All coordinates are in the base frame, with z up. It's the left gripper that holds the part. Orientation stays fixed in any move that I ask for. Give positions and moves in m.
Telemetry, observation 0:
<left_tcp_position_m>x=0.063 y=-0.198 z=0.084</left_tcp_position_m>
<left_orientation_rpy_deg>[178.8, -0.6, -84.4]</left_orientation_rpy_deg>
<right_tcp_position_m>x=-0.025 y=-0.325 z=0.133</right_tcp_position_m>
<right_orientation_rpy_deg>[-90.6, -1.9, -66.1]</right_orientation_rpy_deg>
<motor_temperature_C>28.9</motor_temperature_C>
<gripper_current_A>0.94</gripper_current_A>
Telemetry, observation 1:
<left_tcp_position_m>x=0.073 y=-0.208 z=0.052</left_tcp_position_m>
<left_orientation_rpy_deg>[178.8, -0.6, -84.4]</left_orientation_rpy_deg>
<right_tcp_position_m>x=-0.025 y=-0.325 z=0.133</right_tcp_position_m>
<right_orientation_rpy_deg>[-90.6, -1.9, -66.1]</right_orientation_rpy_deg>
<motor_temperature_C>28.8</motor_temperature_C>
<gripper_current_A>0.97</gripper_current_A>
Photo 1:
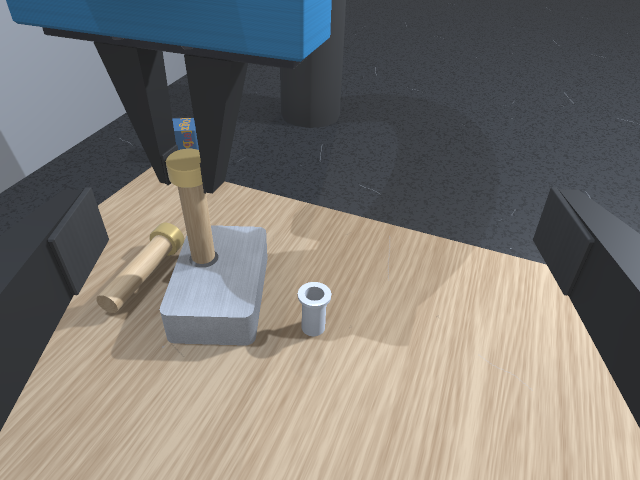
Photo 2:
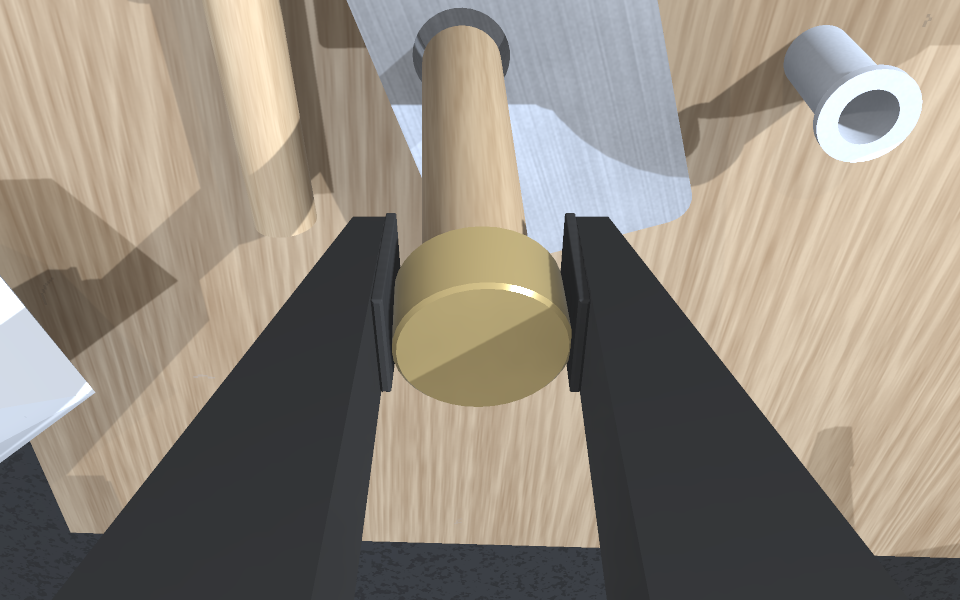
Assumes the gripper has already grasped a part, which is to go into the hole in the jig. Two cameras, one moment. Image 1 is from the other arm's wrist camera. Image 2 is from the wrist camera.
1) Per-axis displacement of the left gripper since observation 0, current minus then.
x=0.010 y=-0.010 z=-0.032

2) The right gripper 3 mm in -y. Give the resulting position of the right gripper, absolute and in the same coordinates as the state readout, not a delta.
x=-0.025 y=-0.328 z=0.133
